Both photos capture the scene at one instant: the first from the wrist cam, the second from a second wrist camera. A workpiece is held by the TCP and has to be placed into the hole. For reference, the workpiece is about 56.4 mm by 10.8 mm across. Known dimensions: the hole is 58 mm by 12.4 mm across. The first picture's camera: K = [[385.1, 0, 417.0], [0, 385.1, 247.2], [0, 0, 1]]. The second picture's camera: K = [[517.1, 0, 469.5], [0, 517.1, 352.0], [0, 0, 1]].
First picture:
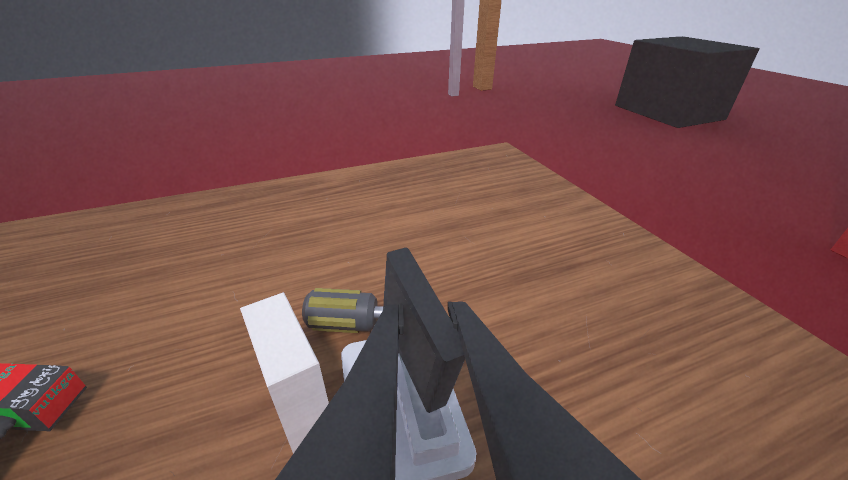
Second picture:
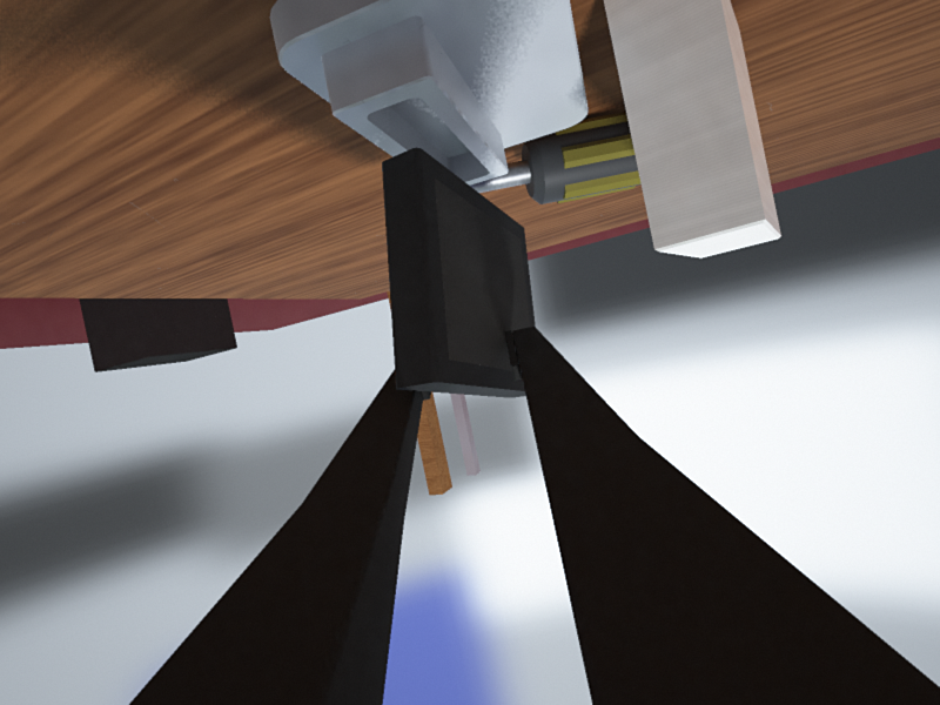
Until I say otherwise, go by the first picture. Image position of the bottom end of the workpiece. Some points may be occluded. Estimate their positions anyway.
(412, 356)

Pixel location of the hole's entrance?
(419, 382)

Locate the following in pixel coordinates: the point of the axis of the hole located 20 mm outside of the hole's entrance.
(419, 357)

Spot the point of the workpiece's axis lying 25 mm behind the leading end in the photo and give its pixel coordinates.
(417, 330)

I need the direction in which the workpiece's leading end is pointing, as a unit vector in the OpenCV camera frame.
[-0.10, 0.68, 0.73]

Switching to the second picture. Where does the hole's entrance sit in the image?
(439, 150)

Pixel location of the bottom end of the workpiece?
(464, 201)

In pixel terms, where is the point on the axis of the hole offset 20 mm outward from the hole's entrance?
(456, 228)

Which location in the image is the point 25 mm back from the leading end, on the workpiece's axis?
(472, 292)

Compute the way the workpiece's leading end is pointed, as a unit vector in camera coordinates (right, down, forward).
[-0.09, -0.98, 0.17]

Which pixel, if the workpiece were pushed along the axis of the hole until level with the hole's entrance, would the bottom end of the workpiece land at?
(455, 157)

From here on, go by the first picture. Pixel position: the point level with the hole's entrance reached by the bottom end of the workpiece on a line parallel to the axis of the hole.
(412, 371)

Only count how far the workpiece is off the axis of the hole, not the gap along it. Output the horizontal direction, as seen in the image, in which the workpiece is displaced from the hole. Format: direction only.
left

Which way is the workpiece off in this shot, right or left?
It's off to the left.

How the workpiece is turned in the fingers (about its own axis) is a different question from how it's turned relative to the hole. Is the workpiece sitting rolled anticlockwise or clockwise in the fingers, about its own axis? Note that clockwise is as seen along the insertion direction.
anticlockwise

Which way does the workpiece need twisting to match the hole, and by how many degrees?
Clockwise, 12°

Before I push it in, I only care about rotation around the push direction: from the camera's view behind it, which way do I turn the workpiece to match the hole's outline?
Clockwise

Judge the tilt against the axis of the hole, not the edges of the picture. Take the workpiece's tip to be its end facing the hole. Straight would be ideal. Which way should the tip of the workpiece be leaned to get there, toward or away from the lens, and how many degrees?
Toward the lens, 11°

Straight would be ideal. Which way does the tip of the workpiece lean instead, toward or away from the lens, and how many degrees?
Away from the lens, 11°

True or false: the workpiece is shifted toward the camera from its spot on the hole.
False

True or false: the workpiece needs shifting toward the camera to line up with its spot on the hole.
True

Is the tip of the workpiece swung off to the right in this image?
No.

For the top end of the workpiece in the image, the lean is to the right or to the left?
right
